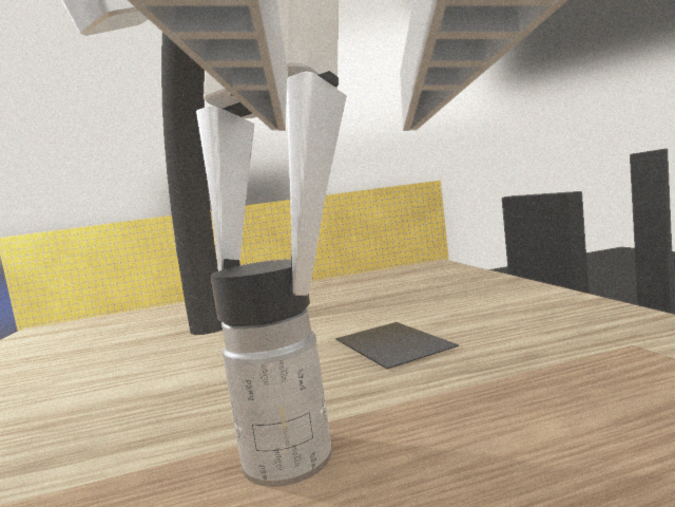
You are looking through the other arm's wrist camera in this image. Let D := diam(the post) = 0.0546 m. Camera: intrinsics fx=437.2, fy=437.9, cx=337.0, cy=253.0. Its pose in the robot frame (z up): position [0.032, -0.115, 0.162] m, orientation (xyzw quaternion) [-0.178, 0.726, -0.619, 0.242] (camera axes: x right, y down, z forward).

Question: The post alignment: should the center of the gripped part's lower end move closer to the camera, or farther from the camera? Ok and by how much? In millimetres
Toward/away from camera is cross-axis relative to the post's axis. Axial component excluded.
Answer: Unclear from this view: probably between 10.0 mm closer and 3.0 mm farther. A closer look or another angle would help.
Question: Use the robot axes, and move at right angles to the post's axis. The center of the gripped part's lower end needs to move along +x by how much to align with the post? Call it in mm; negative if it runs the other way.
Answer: 0.0
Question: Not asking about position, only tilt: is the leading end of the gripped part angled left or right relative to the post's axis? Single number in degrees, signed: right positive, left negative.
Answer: 0
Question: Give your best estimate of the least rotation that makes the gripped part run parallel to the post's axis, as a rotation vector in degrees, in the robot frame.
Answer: [0, 0, 0]
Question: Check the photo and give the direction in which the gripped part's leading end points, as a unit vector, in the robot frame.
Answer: [0.00, 0.00, -1.00]
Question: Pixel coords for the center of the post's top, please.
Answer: (265, 313)
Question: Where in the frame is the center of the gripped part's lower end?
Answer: (264, 309)
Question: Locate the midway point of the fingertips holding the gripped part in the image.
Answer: (262, 294)
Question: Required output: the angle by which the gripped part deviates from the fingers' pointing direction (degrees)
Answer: 15°
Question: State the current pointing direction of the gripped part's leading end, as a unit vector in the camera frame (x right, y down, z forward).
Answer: [0.13, 0.98, 0.12]
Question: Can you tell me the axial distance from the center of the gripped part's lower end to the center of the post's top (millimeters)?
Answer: 2.6 mm
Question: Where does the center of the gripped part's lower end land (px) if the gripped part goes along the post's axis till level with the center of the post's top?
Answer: (265, 313)
